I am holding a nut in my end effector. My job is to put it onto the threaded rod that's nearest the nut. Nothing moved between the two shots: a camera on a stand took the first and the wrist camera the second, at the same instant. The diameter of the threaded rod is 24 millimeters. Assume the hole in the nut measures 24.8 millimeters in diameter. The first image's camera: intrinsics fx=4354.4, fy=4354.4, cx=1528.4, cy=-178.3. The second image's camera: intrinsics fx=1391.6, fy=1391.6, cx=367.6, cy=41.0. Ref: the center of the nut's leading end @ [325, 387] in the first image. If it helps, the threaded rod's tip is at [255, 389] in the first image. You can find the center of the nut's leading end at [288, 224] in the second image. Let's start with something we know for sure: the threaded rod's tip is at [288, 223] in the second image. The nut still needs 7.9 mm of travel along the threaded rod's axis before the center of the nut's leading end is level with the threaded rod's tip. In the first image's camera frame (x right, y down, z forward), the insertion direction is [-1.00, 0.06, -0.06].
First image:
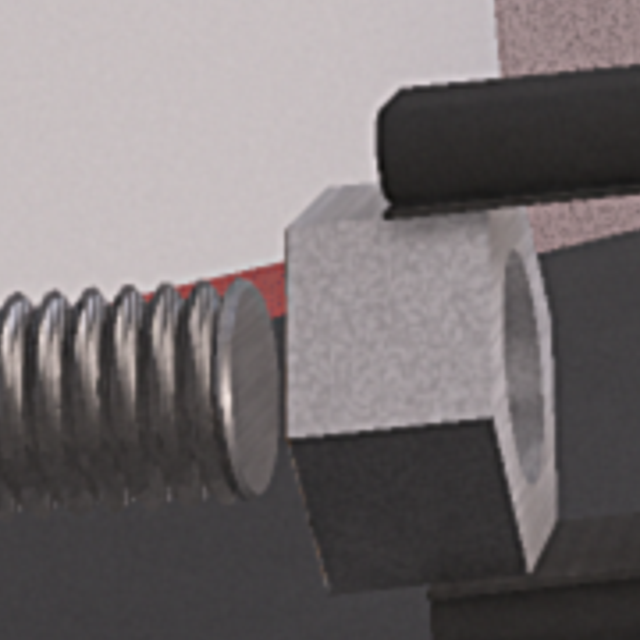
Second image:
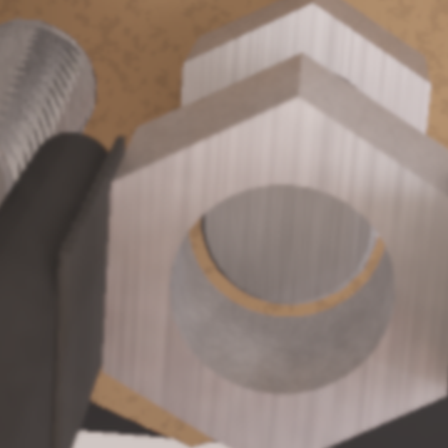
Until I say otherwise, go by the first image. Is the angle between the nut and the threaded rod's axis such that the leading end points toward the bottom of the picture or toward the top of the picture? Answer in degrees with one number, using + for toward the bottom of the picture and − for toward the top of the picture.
2
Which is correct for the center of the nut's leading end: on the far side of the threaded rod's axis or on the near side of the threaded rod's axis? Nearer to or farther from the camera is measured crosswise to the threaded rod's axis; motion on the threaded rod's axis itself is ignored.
Near side
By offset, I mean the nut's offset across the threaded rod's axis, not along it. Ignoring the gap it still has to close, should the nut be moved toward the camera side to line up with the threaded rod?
No
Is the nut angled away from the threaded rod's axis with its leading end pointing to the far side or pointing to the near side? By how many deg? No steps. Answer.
1° to the near side
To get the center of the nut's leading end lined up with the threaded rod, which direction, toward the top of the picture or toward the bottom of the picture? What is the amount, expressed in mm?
0.4 mm up
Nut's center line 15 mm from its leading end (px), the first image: [471, 372]
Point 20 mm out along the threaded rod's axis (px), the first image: [448, 375]
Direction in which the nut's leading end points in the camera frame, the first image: [-0.99, 0.09, -0.08]
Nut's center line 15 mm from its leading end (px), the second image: [284, 271]
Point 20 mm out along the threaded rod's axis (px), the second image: [278, 281]
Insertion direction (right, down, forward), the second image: [0.00, -0.20, 0.98]
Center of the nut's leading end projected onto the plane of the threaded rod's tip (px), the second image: [291, 204]
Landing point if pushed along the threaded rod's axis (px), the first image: [249, 393]
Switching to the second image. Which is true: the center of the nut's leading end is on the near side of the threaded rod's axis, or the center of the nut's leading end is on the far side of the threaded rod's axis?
Near side
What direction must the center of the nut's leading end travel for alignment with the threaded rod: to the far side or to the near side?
Far side
